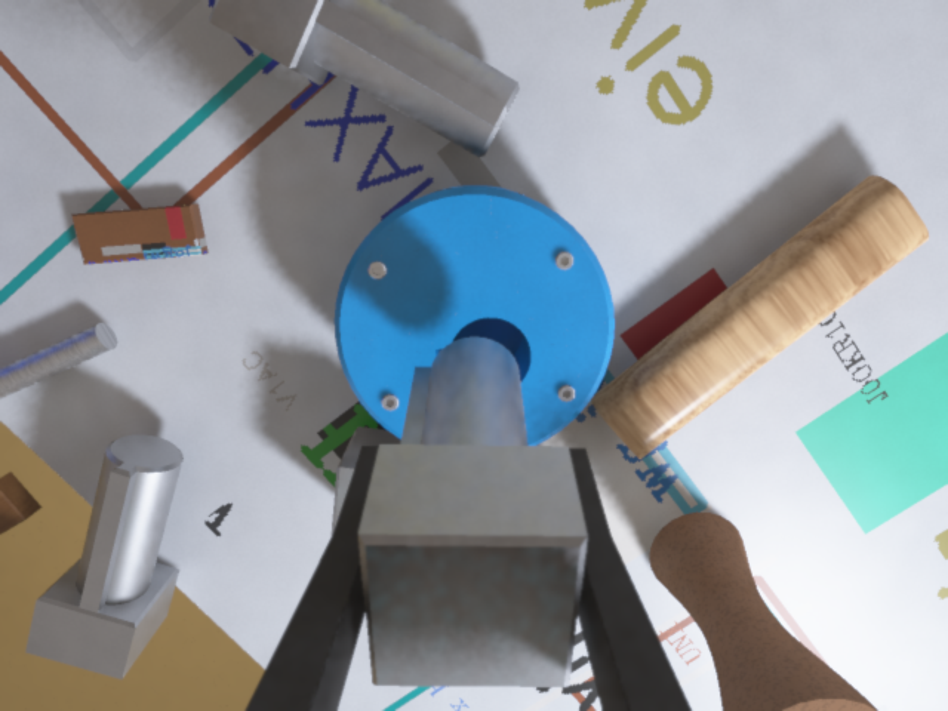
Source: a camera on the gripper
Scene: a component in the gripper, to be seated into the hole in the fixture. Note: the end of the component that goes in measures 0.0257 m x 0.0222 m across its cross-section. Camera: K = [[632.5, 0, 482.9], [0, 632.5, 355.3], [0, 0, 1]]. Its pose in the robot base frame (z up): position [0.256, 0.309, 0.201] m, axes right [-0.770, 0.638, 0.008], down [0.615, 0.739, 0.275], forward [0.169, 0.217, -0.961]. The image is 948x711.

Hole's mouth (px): (490, 357)
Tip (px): (474, 375)
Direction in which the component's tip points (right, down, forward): [-0.01, -0.46, 0.89]
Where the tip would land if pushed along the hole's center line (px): (475, 356)

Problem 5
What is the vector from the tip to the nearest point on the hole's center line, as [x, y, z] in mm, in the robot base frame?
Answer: [-3.0, 2.9, 0.0]

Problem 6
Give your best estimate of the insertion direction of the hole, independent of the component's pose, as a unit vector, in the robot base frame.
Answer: [0.00, 0.00, -1.00]

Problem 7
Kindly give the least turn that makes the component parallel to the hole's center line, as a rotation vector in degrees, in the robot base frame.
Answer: [9, -7, 0]

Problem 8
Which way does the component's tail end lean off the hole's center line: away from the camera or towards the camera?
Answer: Away

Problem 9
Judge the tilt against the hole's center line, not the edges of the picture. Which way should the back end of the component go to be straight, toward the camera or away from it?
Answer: Toward the camera, by 11°.

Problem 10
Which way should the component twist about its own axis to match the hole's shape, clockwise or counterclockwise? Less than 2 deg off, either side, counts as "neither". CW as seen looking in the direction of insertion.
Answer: Counterclockwise

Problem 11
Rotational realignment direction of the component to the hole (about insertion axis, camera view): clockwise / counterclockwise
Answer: counterclockwise

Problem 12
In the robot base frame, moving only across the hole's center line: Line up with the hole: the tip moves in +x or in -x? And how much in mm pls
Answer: 3.0 mm -x
